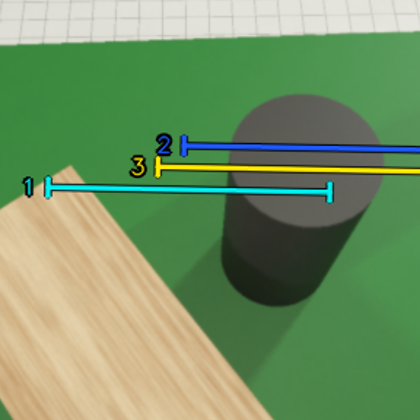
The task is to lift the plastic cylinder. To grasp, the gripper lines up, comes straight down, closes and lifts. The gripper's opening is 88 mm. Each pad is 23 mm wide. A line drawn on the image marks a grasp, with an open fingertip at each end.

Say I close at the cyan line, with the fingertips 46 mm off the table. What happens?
A finger hits the plastic cylinder on the way in.
